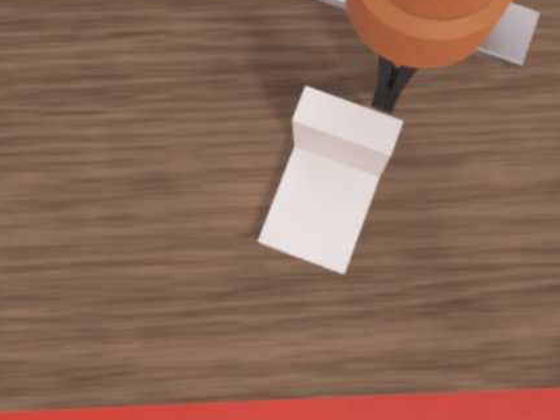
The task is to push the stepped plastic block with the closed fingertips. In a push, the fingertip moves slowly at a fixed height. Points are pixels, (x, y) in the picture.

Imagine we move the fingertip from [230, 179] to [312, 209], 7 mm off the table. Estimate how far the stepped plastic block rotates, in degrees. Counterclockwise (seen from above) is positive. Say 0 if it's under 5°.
32
